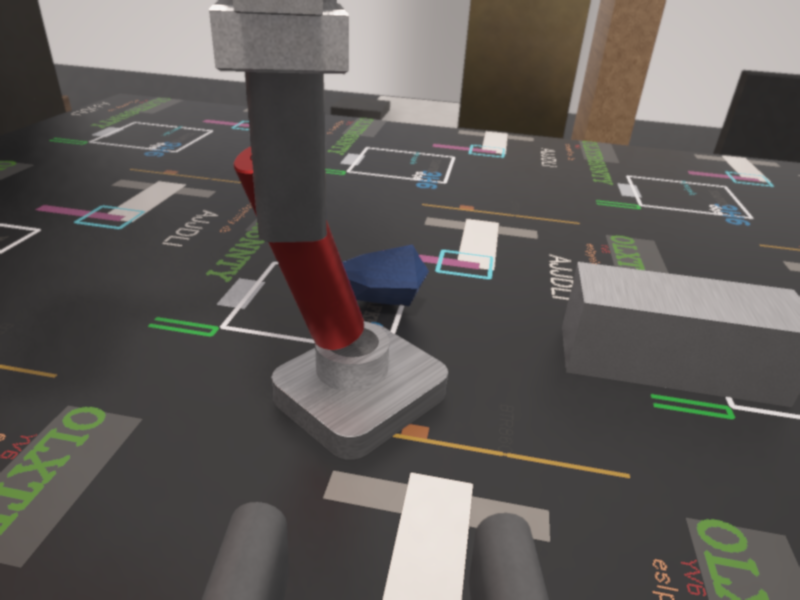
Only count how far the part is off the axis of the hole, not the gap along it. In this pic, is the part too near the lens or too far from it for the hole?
Too near

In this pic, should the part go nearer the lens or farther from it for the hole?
Farther

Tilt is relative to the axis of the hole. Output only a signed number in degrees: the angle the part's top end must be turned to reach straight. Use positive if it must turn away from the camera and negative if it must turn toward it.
8

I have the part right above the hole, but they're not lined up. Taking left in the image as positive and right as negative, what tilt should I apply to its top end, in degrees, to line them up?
-16°

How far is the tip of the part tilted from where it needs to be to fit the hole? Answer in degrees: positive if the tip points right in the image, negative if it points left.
+16°

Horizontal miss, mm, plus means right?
-5.9 mm
